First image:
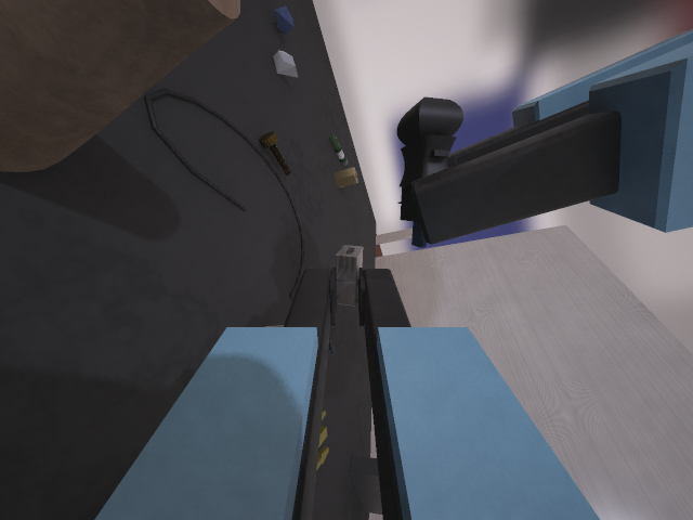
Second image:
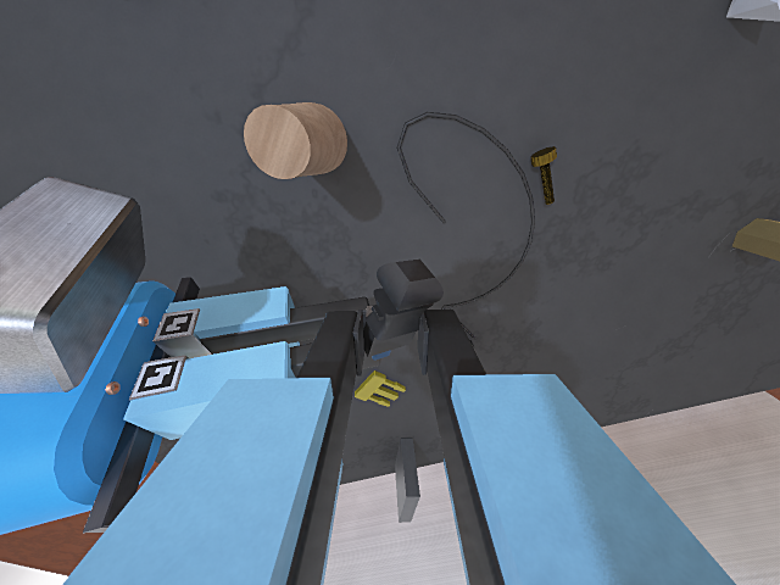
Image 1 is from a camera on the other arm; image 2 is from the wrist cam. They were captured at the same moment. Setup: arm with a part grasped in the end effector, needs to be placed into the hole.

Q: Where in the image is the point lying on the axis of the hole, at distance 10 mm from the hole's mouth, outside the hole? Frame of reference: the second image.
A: (382, 300)
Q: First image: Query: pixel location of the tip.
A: (418, 246)
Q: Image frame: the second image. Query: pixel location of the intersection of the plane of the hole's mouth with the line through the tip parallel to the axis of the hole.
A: (379, 360)
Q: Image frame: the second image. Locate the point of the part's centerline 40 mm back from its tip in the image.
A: (406, 291)
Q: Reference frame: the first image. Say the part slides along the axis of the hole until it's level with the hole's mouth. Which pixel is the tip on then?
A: (416, 257)
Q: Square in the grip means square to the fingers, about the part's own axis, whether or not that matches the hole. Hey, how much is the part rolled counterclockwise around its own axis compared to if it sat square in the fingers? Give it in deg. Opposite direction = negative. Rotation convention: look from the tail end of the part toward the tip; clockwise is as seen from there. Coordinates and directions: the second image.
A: +27
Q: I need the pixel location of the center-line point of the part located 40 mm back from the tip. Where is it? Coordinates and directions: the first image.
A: (426, 135)
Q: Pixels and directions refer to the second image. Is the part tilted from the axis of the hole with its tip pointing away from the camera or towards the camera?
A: Towards
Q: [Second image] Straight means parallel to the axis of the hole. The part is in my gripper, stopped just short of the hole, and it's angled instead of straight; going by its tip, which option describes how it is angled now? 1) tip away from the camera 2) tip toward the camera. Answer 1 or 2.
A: 2
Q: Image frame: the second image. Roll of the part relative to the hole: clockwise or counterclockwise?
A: Counterclockwise
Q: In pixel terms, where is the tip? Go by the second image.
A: (380, 355)
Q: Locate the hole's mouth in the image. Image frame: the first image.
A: (350, 250)
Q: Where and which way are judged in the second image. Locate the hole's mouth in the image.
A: (380, 312)
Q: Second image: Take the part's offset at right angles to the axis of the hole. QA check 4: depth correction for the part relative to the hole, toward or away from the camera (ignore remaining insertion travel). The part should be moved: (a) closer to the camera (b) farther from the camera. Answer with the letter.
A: b
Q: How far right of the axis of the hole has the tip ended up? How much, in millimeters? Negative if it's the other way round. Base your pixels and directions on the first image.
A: +28
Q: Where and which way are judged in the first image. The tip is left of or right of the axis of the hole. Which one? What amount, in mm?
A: Right, 28 mm
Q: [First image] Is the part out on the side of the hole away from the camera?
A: No
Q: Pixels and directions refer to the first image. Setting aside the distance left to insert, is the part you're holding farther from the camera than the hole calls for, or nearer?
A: Nearer
